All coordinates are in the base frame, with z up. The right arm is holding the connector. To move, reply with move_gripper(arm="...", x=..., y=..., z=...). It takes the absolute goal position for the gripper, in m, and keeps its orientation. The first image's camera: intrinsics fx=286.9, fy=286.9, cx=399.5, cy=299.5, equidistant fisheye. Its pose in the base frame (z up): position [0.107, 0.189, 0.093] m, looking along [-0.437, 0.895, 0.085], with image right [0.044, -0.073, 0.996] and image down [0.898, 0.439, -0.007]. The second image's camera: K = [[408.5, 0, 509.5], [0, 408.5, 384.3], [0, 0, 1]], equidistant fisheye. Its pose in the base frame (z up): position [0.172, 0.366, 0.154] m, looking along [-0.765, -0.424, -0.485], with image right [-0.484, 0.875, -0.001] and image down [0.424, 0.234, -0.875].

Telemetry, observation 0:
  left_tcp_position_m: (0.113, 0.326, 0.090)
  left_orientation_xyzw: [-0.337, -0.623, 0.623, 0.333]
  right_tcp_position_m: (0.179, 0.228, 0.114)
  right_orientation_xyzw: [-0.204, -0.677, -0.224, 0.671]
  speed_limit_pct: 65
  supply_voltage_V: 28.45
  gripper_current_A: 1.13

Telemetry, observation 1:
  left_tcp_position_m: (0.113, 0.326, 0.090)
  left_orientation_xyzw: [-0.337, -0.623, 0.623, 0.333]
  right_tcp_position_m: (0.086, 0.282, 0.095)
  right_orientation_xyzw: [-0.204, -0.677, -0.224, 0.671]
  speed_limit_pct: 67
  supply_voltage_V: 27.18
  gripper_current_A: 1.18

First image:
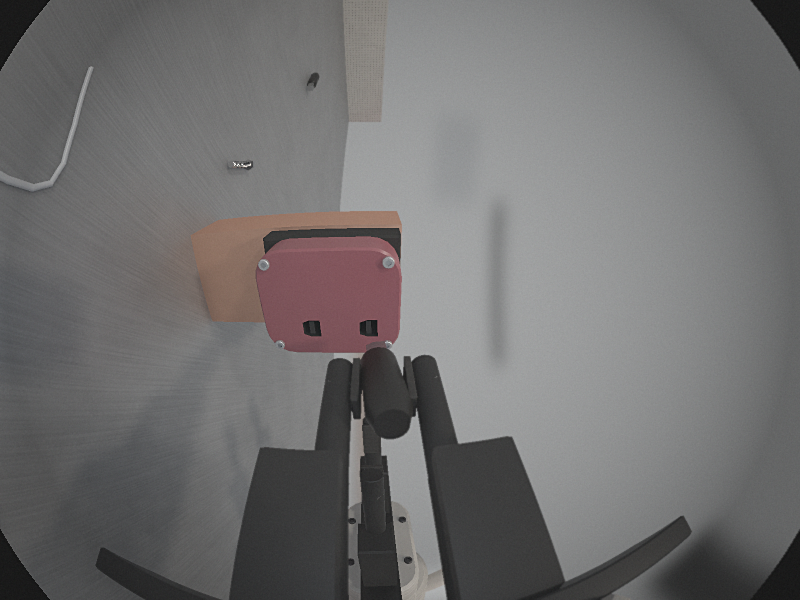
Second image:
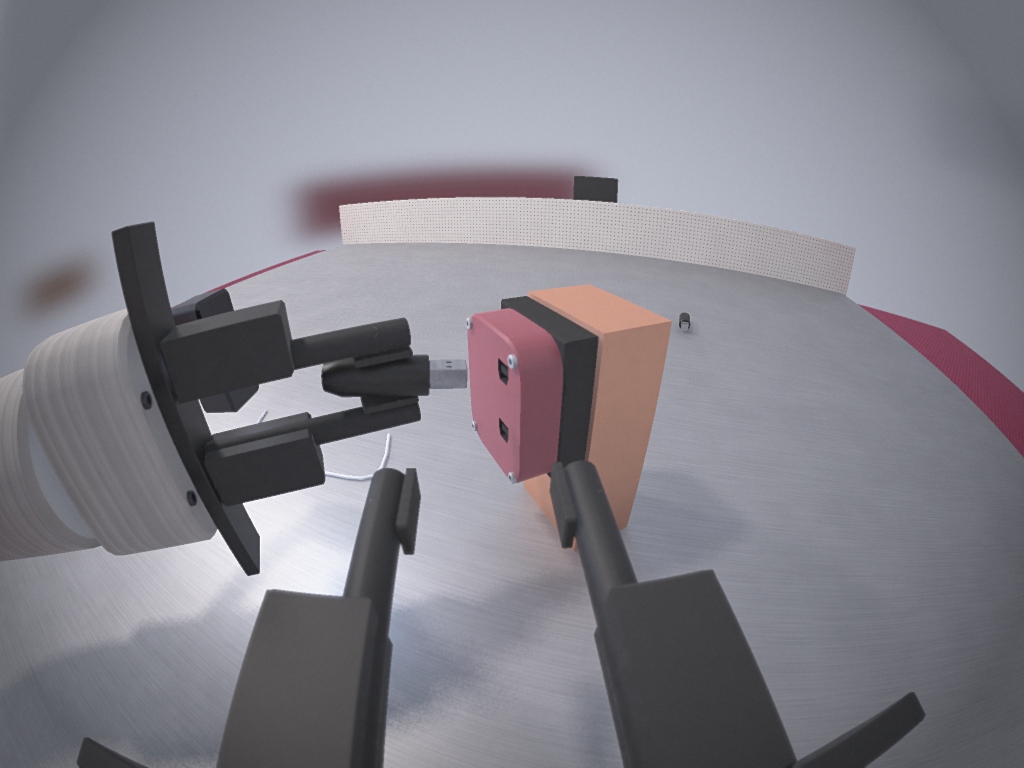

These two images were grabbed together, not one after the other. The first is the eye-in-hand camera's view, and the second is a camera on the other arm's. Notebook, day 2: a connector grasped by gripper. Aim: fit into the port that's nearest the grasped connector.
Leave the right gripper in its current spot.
move_gripper(arm="right", x=0.086, y=0.282, z=0.095)
